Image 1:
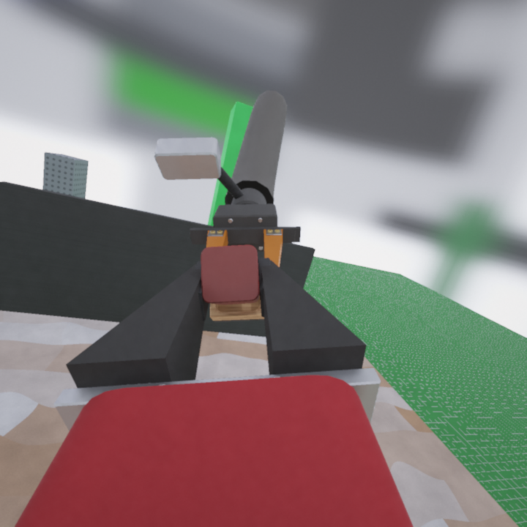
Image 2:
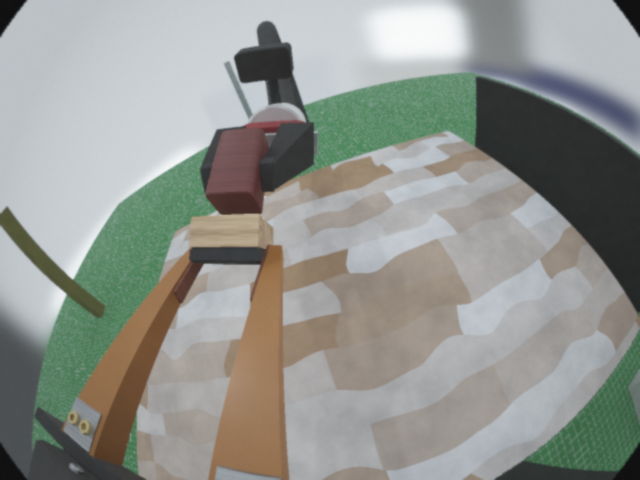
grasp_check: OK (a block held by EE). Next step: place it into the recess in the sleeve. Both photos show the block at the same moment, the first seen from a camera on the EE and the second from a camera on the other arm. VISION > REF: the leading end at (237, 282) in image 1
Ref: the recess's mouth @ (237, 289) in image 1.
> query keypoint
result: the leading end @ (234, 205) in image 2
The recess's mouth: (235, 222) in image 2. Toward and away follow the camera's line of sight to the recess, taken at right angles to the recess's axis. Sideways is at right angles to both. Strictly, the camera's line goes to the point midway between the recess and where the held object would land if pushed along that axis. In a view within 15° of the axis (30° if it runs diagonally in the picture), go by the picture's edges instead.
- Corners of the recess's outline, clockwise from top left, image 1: (215, 269), (258, 267), (260, 310), (214, 311)
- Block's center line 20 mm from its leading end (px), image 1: (234, 279)
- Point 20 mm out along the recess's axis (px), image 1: (235, 280)
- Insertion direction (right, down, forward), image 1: [-0.02, 0.36, 0.93]
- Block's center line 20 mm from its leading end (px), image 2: (239, 176)
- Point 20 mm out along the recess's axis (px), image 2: (237, 189)
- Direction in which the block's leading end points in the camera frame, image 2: [0.00, 0.95, -0.32]
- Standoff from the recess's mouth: 9.4 mm
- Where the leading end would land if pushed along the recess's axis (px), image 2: (233, 221)
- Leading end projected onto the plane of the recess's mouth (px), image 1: (238, 286)
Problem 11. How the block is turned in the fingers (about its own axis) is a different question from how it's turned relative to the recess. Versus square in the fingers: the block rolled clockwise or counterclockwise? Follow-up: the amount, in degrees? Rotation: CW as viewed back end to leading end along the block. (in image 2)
Counterclockwise, 0.1 degrees
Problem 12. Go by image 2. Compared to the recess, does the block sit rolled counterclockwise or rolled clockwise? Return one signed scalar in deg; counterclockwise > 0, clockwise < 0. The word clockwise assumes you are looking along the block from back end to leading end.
1.2
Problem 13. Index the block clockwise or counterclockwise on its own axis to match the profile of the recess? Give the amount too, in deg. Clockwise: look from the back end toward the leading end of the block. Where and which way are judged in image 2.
Clockwise, 1.2 degrees
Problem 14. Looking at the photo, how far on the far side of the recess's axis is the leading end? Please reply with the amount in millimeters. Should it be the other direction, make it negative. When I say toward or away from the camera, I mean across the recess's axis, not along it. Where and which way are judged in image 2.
-1.8
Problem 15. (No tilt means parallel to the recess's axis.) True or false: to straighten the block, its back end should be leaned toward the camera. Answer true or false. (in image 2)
true
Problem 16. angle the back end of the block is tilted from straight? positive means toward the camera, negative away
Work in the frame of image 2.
-10.4°
